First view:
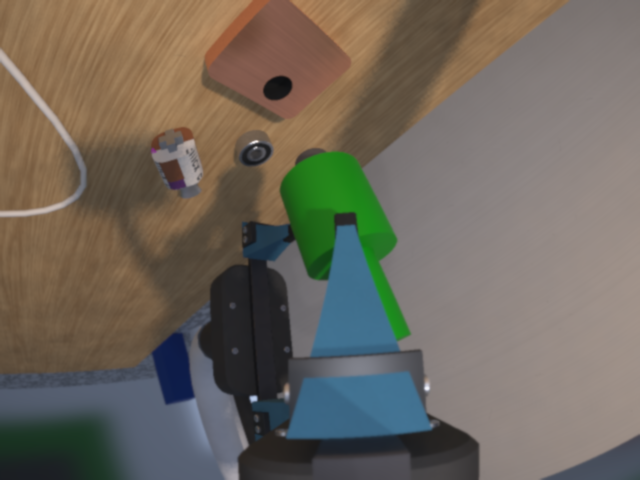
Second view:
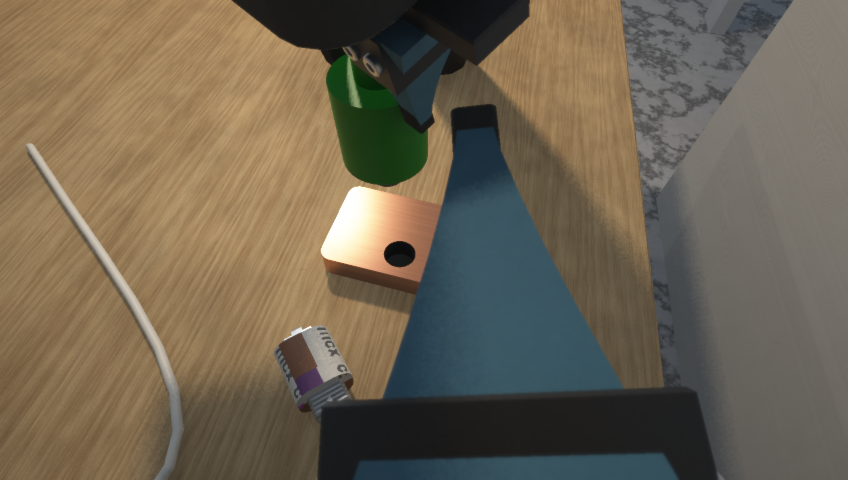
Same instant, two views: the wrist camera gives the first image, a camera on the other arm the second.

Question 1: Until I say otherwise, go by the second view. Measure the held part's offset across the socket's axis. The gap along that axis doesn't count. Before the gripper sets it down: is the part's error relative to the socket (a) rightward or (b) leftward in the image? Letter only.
b

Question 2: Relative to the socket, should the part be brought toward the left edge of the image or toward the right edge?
It should be brought toward the right edge.

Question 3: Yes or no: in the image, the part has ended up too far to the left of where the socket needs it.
Yes

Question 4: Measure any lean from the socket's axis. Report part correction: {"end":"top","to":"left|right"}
{"end":"top","to":"right"}

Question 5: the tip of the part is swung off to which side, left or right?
right

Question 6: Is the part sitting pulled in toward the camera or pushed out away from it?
Pushed out away from the camera, 1.4 mm.

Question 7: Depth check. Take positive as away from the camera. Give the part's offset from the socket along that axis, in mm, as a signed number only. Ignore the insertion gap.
+1.4
